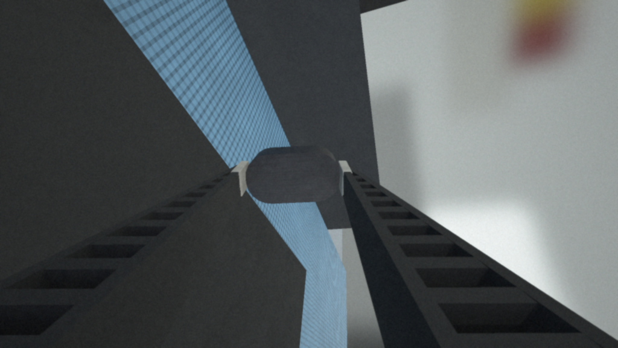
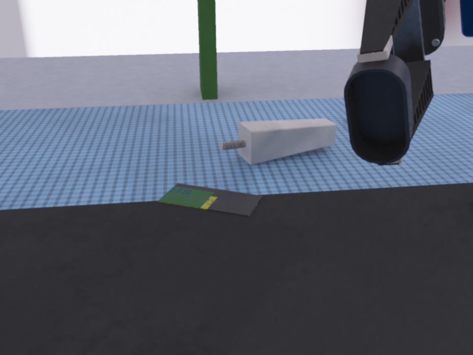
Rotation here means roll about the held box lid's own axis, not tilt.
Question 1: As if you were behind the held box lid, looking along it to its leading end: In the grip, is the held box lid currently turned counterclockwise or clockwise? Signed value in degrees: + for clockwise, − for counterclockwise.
-3
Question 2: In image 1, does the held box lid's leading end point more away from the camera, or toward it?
away
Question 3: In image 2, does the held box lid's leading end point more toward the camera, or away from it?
toward
